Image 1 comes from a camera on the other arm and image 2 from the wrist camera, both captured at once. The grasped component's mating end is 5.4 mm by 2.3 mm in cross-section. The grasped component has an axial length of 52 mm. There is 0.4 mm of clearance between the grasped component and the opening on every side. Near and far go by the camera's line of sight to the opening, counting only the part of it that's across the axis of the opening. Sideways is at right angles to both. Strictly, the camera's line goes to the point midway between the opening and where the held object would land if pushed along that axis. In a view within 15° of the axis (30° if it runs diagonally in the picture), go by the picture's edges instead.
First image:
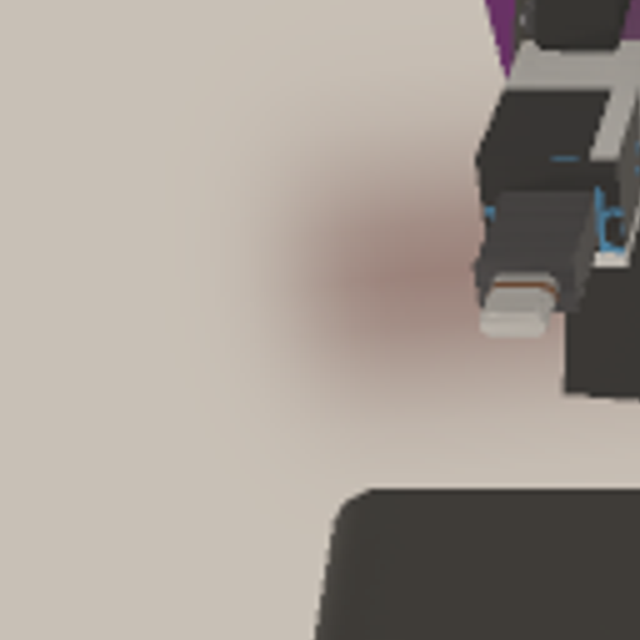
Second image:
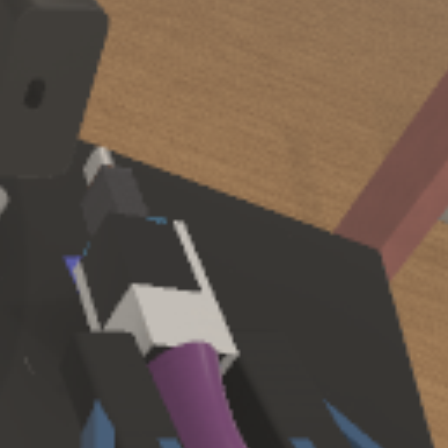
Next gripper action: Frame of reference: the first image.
Tilt the grasped component's back end 10 degrees left and 4 degrees away from the camera, pivoting on its leading end. Twist it 5 degrees counterclockwise, as seen from its back end. Shift the grasped component 6 mm right and 1 mm away from the camera. Then slide it straight in.
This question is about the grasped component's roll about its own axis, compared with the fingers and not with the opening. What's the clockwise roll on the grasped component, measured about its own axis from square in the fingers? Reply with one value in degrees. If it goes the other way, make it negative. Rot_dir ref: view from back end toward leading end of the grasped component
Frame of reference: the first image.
7
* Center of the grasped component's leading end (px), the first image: (512, 325)
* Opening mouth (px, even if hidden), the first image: (585, 560)
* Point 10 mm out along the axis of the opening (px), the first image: (586, 473)
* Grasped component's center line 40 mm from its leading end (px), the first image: (600, 73)
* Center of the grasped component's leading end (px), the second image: (95, 160)
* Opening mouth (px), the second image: (35, 94)
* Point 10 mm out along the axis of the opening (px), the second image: (54, 126)
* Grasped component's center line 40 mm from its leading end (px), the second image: (183, 407)
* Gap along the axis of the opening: 28 mm
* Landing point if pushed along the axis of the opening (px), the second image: (36, 65)
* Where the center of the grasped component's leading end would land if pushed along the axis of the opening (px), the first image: (498, 546)
